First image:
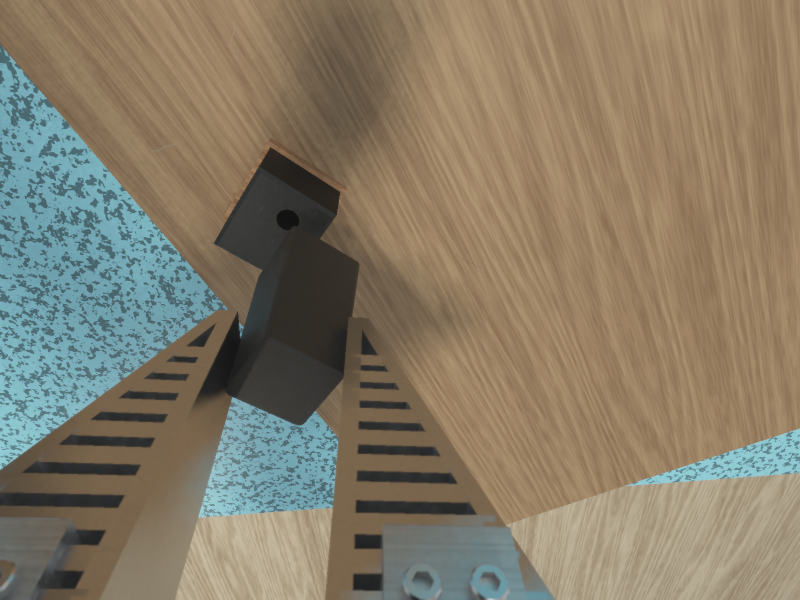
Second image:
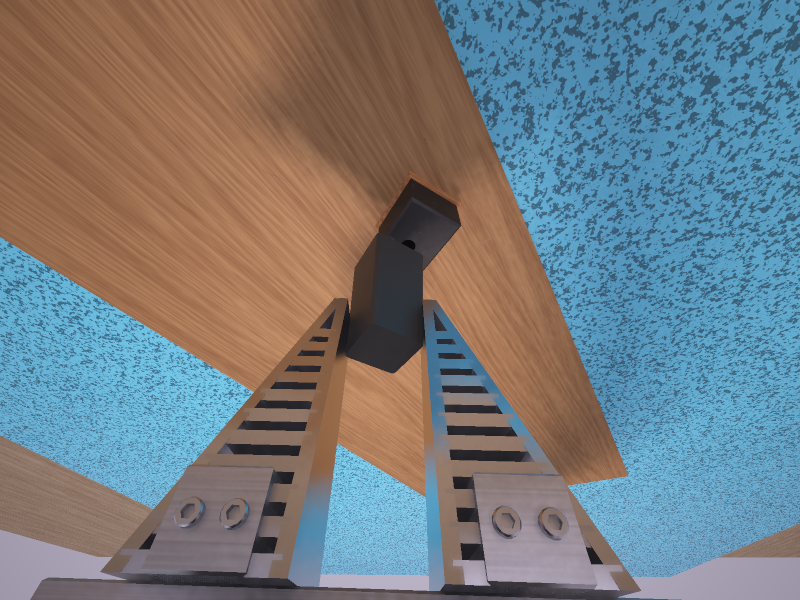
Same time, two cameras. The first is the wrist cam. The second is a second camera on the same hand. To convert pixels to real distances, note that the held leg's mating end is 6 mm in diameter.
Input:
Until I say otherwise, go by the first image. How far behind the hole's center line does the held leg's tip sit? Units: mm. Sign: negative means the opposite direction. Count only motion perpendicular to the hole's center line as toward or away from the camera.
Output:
3
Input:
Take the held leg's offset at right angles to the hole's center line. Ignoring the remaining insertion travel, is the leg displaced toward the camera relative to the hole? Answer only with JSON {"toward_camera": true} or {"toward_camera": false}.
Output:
{"toward_camera": false}
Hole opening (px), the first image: (287, 220)
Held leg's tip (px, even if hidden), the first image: (314, 246)
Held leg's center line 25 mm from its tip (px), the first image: (304, 289)
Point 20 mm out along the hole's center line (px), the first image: (277, 250)
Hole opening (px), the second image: (408, 246)
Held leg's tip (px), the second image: (389, 241)
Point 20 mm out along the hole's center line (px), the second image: (408, 272)
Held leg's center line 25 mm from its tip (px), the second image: (387, 276)
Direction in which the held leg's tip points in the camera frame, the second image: [0.03, -0.69, 0.72]
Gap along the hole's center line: 5 mm
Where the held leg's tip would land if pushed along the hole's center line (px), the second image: (389, 235)
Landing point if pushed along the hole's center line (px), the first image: (315, 238)
